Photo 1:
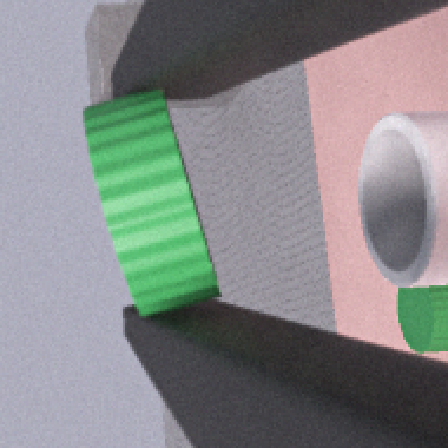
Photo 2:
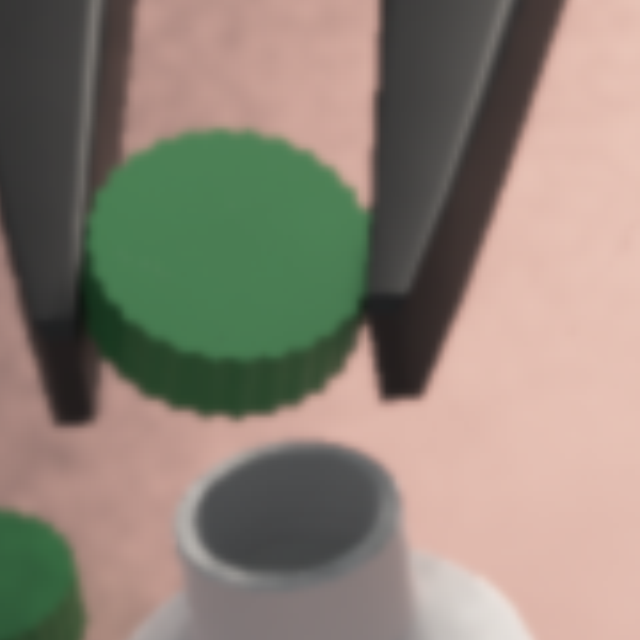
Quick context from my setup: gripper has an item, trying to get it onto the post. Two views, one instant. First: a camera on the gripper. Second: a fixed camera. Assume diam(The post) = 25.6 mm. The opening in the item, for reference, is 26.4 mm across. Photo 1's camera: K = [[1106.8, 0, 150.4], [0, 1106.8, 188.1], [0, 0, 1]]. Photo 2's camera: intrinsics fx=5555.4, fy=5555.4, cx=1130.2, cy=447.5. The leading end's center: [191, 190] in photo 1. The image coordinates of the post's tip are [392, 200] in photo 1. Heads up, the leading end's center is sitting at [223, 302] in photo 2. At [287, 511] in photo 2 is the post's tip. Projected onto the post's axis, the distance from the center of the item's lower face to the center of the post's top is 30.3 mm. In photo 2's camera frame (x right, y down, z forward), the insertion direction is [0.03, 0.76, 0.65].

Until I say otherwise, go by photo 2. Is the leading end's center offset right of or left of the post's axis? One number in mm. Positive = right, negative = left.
-2.8
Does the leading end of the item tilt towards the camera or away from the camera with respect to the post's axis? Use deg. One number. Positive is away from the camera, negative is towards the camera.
18
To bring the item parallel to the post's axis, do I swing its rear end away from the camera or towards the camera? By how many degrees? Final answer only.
Away, 18°
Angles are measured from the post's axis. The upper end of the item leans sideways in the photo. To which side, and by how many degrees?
Right, 11°
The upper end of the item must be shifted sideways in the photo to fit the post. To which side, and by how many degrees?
Left, 11°
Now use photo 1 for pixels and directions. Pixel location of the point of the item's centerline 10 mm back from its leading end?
[122, 210]
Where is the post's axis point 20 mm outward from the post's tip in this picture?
[262, 206]
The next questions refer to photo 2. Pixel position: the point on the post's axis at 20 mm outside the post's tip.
[262, 374]
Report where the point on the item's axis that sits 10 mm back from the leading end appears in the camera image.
[231, 248]
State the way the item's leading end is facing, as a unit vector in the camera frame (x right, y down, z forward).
[-0.21, 0.55, 0.80]
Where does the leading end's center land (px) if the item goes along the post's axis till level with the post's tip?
[262, 513]
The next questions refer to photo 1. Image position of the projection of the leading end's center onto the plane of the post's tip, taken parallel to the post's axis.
[391, 180]
